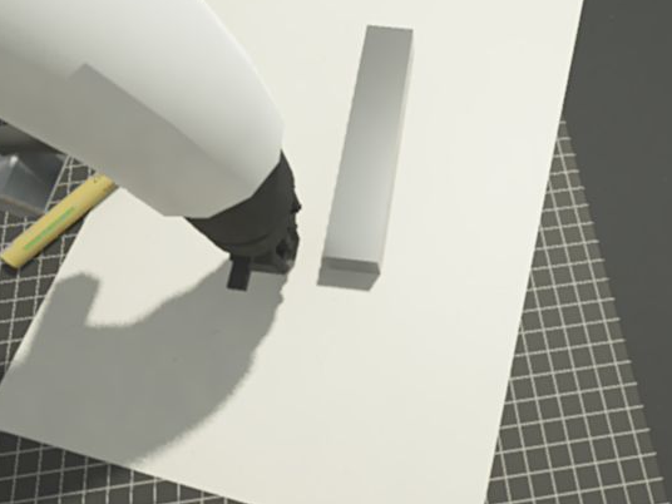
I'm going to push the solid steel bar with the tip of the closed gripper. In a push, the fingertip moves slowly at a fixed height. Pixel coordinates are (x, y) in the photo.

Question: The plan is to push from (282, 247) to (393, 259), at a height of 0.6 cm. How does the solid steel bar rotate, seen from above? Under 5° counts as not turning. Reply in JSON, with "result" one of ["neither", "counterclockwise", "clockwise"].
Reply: {"result": "counterclockwise"}
